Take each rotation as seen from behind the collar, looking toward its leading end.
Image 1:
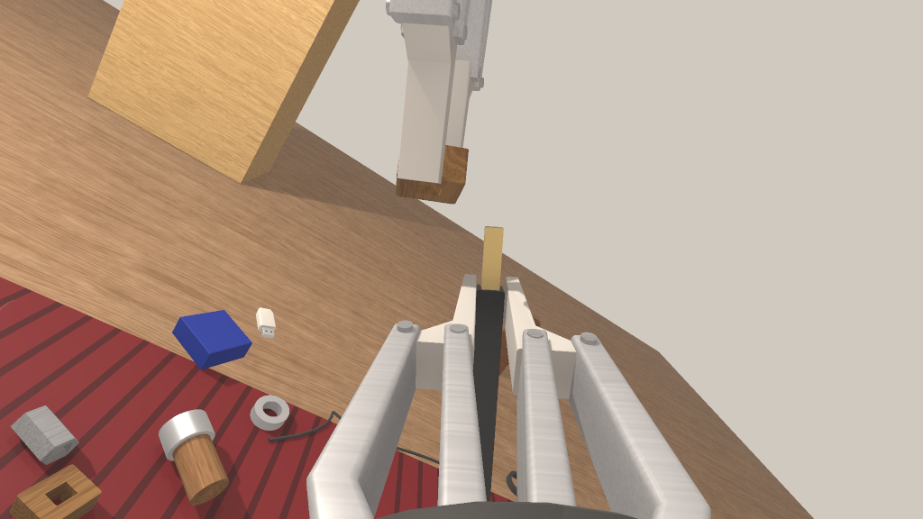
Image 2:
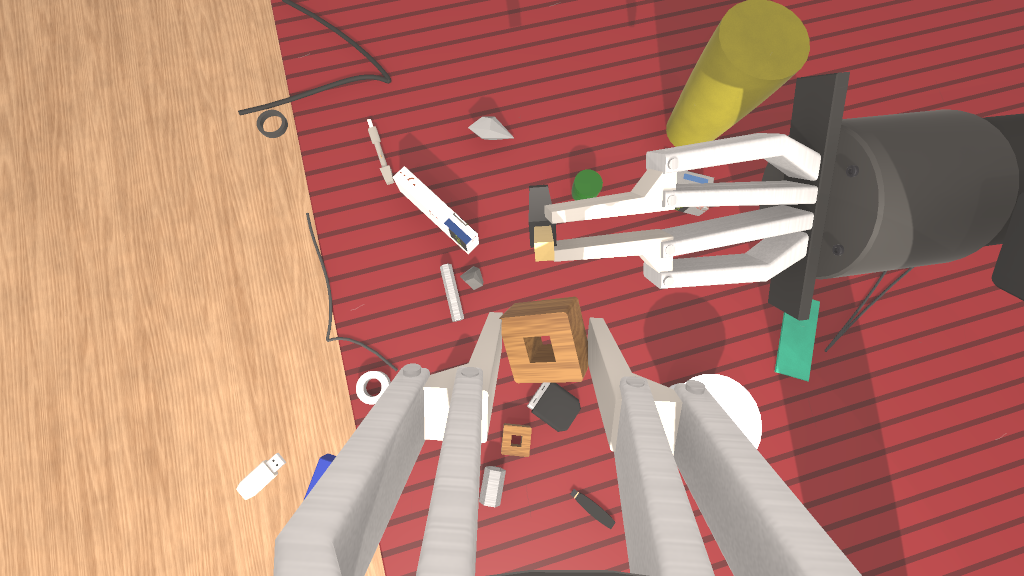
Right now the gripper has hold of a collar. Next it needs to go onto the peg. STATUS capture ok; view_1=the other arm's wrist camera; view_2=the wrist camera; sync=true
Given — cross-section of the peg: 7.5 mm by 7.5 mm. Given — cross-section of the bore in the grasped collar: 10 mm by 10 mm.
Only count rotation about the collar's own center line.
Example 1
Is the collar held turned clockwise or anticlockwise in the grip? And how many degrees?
Anticlockwise, 17.9°

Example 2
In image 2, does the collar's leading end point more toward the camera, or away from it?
Away
